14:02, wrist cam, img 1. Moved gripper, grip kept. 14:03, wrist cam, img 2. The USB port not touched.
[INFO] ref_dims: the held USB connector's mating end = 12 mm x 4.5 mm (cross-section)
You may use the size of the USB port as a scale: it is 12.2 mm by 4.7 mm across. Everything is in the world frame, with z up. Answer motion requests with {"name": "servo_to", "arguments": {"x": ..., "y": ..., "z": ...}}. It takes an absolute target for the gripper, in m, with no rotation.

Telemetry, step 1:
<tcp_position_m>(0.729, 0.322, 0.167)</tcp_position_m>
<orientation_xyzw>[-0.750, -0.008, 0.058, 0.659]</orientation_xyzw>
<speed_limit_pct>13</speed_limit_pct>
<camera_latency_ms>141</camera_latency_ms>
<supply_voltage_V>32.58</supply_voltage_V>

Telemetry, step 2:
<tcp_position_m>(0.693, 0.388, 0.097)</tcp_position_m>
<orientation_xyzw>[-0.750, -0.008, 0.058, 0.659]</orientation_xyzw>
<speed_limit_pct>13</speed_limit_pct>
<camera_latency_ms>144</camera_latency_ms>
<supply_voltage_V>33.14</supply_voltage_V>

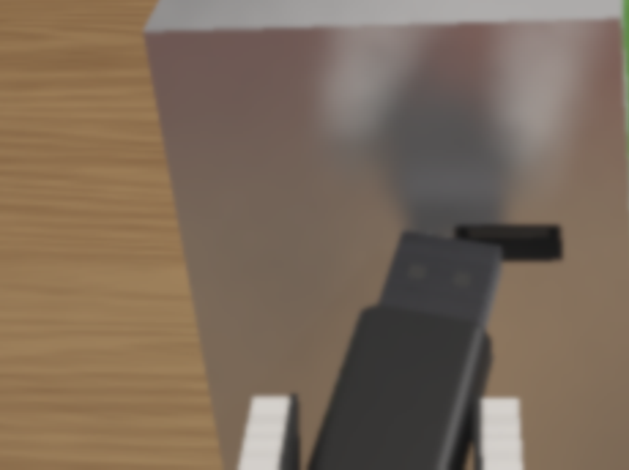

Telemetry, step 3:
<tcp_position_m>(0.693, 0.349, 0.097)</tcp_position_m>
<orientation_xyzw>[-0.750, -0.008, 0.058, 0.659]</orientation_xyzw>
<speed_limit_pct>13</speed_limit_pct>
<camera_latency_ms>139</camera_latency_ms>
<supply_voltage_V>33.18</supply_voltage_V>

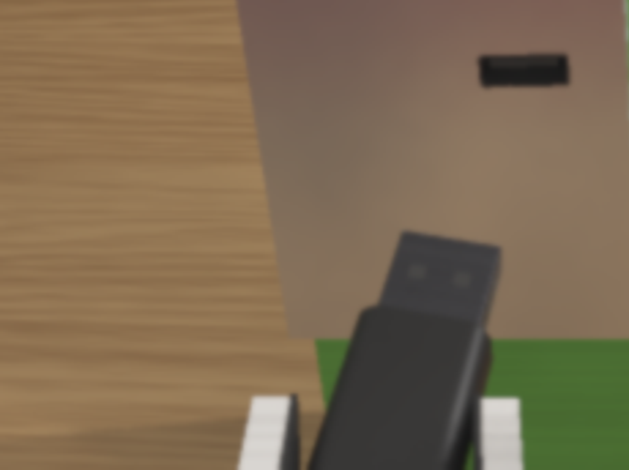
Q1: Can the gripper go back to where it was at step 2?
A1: {"name": "servo_to", "arguments": {"x": 0.693, "y": 0.388, "z": 0.097}}
